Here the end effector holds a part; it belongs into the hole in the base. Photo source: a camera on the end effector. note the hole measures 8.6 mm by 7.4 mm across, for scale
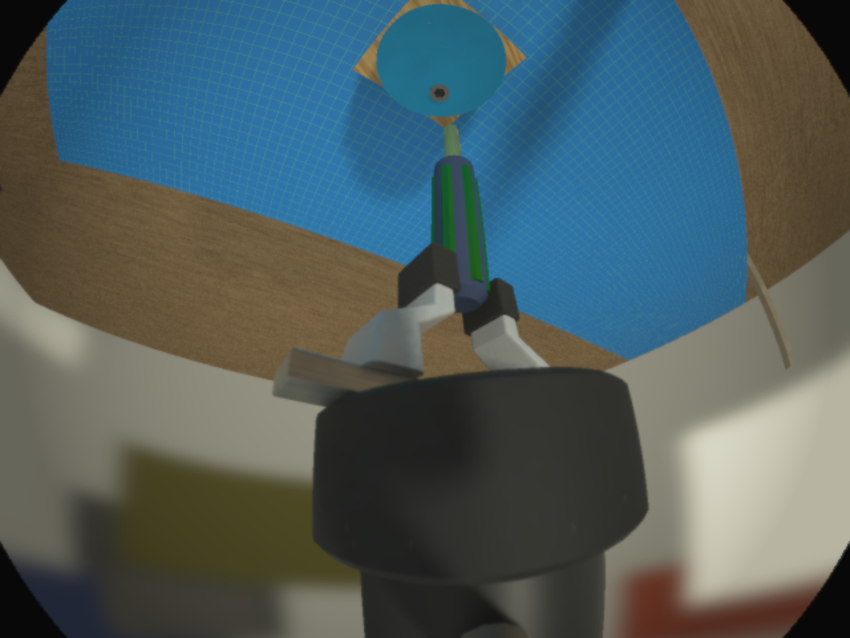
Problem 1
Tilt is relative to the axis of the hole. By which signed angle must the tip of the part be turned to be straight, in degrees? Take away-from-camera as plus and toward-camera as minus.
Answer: +5°
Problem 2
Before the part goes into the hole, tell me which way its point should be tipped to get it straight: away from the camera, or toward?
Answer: Away
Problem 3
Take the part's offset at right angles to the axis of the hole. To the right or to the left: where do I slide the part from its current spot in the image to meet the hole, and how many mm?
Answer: To the left, 1.9 mm
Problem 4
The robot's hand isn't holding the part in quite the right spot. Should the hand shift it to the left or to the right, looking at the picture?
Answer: It should shift it to the left.
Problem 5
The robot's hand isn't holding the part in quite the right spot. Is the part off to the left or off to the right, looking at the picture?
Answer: It's off to the right.
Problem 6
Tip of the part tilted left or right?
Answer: Right
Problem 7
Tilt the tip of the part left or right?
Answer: Left
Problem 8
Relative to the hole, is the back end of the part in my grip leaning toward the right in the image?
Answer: No
